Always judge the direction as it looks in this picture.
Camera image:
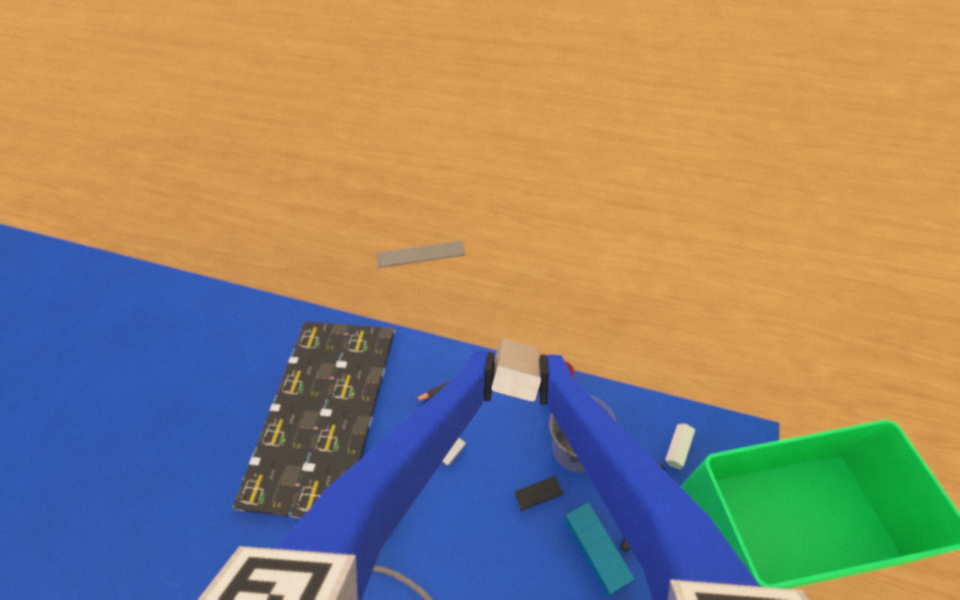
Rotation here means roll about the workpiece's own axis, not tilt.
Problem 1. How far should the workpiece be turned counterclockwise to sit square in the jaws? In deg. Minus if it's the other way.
+13
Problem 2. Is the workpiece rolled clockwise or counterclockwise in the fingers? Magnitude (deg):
clockwise, 13°
